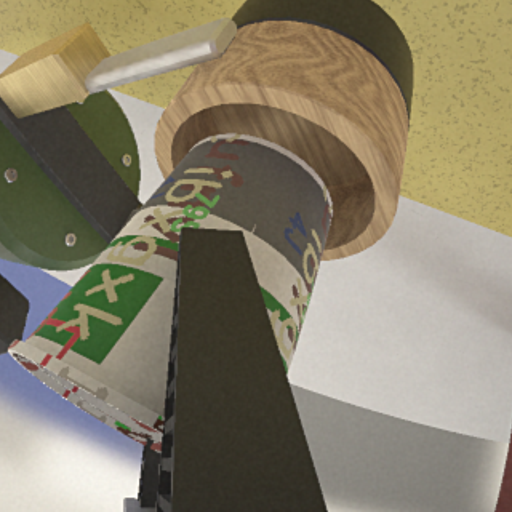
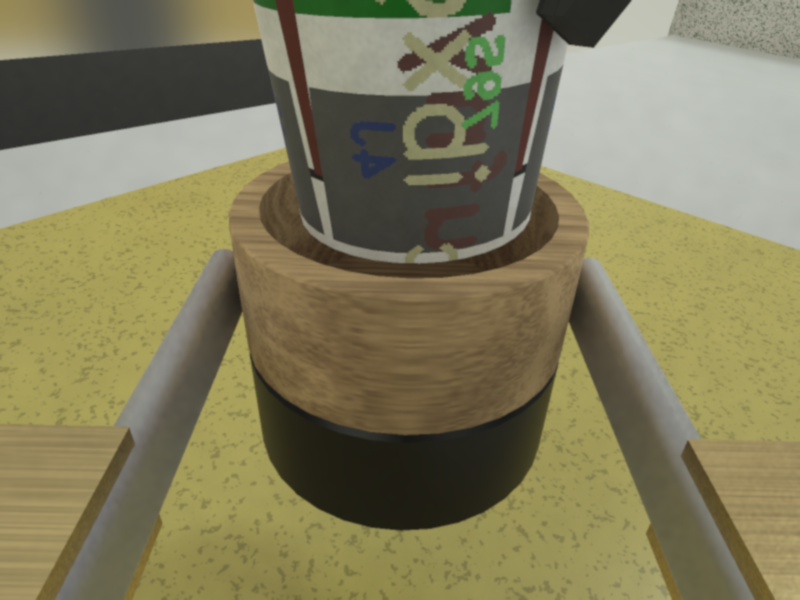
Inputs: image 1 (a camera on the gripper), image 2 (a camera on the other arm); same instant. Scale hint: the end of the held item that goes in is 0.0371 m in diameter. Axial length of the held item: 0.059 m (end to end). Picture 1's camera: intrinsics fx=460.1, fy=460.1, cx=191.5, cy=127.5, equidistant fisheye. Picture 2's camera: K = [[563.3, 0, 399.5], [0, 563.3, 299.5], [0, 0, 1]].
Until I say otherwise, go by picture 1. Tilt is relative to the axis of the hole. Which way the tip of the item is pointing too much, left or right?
It points too much to the right.

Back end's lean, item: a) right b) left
b

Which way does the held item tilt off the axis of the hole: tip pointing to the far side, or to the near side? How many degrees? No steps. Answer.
1° to the far side

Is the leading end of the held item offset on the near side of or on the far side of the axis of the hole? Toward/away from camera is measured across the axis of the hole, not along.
far side

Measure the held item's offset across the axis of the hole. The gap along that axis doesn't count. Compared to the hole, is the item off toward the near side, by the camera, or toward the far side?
Toward the far side, 2.9 mm.
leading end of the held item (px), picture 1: [255, 195]
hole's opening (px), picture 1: [268, 188]
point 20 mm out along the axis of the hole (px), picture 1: [237, 259]
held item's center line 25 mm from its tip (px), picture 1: [210, 281]
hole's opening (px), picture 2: [409, 201]
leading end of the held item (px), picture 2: [415, 204]
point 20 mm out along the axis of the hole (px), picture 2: [413, 77]
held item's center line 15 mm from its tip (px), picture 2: [414, 111]
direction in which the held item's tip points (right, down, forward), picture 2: [0.02, 0.82, 0.57]
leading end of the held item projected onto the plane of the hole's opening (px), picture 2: [414, 210]
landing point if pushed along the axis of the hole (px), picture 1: [257, 192]
